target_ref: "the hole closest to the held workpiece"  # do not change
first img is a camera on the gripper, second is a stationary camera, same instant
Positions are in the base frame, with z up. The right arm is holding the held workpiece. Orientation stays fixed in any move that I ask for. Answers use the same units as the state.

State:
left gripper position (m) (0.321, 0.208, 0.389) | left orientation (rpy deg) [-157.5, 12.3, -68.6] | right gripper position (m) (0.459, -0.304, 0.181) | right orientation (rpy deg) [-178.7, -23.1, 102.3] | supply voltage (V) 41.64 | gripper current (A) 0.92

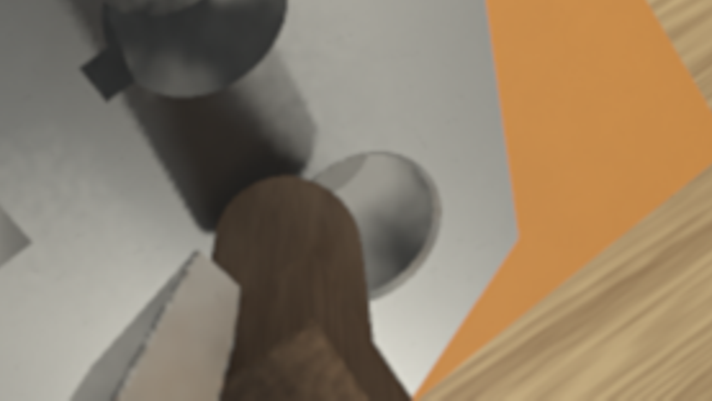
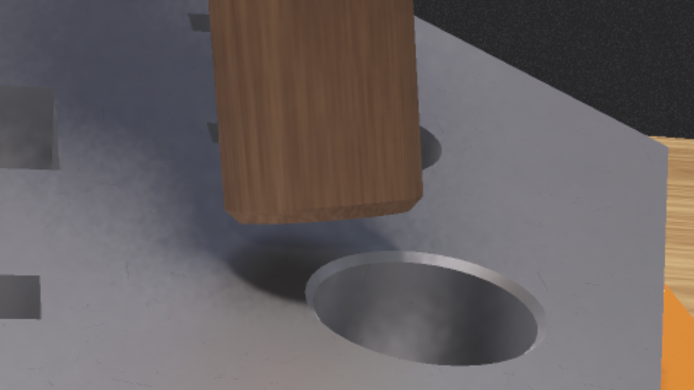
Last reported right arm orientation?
[-178.7, -23.1, 102.3]

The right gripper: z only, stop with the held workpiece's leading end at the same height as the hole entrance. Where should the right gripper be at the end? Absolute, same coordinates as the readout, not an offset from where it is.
(0.459, -0.304, 0.174)
